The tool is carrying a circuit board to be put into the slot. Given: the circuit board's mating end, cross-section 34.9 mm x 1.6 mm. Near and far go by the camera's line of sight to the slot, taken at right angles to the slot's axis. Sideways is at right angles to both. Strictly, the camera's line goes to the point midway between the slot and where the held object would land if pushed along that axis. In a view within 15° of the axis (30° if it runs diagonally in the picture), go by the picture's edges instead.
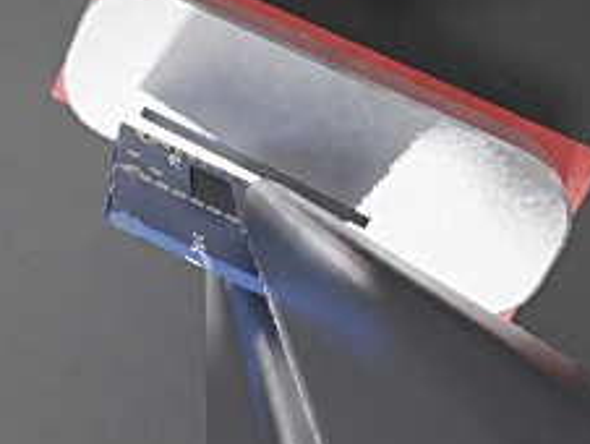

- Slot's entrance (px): [250, 165]
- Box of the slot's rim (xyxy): [138, 104, 372, 230]
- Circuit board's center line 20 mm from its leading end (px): [243, 226]
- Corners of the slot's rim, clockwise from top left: [144, 104], [372, 218], [365, 230], [138, 117]
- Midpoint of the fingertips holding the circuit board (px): [243, 226]
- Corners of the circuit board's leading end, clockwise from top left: [121, 120], [347, 226], [342, 236], [116, 129]
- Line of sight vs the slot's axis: 19.5°
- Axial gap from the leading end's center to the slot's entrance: 5 mm
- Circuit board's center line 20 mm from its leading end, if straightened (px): [205, 228]
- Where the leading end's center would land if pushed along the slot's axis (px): [235, 167]
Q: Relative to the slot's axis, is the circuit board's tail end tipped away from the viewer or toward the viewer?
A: Toward
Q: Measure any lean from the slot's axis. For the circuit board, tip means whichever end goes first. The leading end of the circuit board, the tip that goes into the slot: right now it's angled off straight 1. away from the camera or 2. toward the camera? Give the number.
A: 1
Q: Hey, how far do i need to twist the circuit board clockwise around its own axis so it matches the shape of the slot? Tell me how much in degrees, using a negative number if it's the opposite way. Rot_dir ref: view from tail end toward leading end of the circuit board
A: -1.7
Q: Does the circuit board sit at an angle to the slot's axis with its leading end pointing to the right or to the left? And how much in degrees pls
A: 11.5° left
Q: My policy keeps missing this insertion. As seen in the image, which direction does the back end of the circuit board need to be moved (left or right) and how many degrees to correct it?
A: Left, 11.5 degrees
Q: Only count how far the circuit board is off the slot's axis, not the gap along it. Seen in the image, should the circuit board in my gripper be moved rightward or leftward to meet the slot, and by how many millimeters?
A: Rightward, 2 mm
